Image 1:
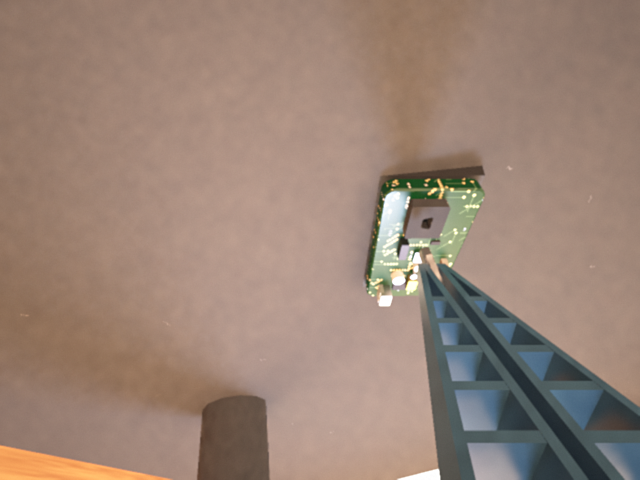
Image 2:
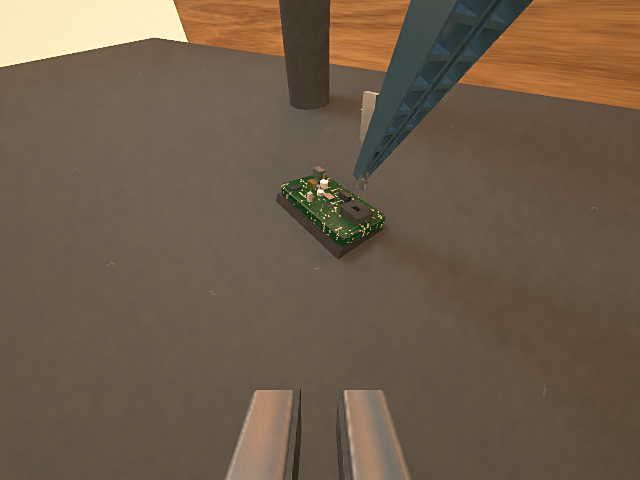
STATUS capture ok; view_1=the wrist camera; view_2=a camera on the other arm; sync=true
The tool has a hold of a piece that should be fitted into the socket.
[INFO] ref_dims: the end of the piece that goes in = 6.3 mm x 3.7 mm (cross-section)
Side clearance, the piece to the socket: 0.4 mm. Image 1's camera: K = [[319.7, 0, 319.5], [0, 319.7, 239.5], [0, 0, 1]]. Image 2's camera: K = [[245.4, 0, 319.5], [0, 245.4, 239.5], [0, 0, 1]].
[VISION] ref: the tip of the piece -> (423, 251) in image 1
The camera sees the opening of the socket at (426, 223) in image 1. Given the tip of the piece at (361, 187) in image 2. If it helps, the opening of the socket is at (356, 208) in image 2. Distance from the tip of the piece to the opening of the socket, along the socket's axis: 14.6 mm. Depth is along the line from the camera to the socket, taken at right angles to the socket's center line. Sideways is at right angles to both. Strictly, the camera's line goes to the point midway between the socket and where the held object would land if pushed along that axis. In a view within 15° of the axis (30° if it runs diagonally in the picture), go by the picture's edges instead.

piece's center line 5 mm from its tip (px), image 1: (426, 260)
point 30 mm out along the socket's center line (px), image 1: (444, 273)
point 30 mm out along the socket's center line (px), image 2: (365, 171)
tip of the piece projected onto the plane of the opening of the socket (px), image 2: (357, 204)
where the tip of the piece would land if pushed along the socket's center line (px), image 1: (415, 228)
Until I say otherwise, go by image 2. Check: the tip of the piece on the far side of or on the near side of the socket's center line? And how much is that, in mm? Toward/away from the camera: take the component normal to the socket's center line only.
far side, 5.4 mm
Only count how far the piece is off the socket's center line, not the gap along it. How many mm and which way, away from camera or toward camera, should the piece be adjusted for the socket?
5.4 mm toward the camera.
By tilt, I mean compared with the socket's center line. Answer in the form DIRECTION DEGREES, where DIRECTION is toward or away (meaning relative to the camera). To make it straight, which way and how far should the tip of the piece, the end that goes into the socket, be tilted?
toward 2
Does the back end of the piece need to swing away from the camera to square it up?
Yes
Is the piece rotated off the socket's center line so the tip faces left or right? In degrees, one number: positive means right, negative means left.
6
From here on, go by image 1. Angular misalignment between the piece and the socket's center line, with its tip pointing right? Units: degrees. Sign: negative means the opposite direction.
-3
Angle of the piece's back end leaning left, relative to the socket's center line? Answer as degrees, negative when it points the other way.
-3
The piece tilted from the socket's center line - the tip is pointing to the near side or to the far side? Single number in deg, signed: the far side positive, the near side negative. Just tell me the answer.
-5
